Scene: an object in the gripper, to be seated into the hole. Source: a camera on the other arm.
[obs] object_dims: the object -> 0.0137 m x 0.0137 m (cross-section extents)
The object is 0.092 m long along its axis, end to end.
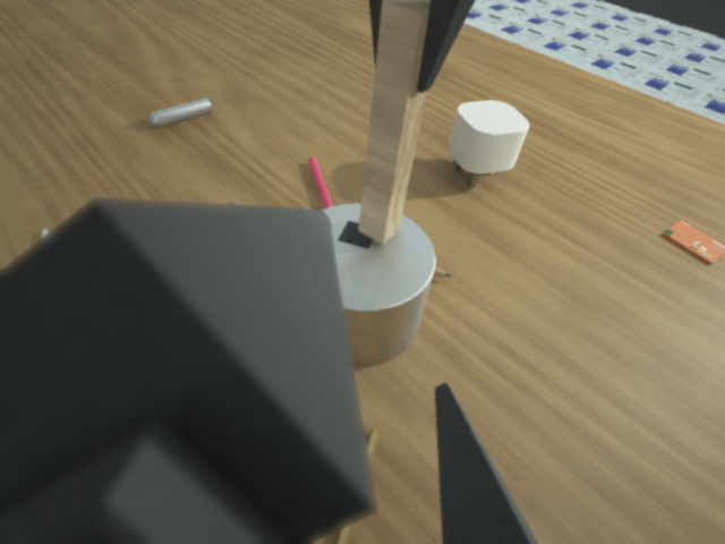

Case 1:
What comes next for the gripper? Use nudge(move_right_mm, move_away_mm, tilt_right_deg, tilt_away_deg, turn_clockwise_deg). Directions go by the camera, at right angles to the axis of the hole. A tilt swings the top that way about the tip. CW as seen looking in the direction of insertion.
nudge(-9.4, -3.9, -1, 0, -18)
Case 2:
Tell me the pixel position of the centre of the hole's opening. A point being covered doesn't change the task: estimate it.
(358, 234)
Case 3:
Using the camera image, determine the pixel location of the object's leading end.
(379, 230)
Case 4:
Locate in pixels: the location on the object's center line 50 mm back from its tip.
(394, 130)
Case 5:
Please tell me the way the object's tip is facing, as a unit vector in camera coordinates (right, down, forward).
[-0.09, 0.67, 0.73]
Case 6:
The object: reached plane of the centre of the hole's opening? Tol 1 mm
Yes
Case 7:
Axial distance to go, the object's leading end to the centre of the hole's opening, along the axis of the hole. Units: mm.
0.4 mm
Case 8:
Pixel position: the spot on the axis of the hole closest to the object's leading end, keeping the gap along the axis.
(358, 233)
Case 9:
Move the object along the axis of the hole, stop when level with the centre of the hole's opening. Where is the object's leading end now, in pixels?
(379, 230)
